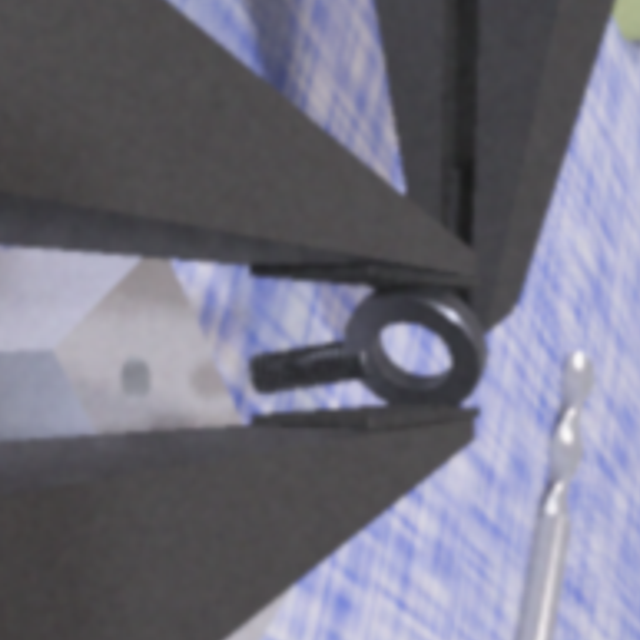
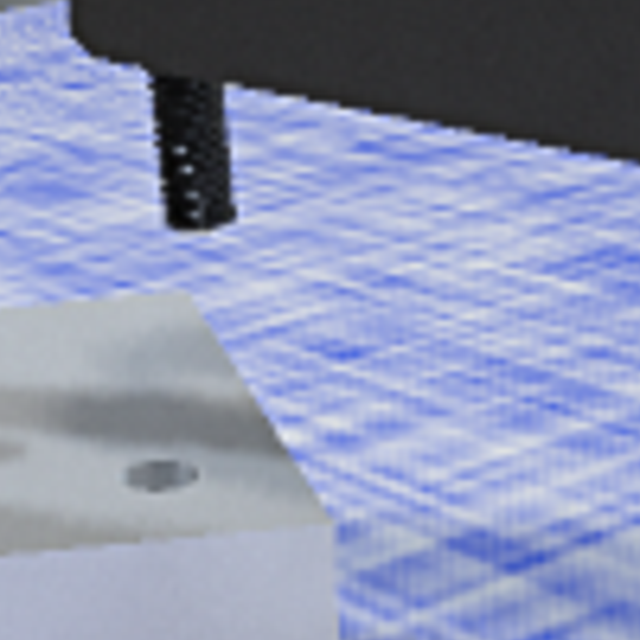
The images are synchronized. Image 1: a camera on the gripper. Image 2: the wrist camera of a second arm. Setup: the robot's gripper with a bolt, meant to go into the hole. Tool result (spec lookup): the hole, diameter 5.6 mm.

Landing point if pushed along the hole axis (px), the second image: (213, 482)
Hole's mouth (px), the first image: (136, 379)
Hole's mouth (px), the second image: (159, 475)
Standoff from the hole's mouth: 19 mm
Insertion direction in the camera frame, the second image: [0.11, 0.95, 0.29]

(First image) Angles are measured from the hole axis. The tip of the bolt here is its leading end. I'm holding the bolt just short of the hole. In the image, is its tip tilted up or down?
Down

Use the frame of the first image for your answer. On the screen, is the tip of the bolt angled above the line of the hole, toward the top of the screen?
No
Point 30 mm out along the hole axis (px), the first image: (364, 369)
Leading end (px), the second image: (200, 221)
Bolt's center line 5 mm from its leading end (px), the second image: (193, 151)

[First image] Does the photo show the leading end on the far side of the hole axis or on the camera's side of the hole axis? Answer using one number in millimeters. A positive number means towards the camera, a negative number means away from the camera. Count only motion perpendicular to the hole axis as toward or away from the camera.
+4

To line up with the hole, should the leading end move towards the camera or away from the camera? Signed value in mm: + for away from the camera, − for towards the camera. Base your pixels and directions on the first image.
+4
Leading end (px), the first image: (258, 374)
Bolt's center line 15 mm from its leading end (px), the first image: (378, 355)
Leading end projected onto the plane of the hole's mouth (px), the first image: (113, 380)
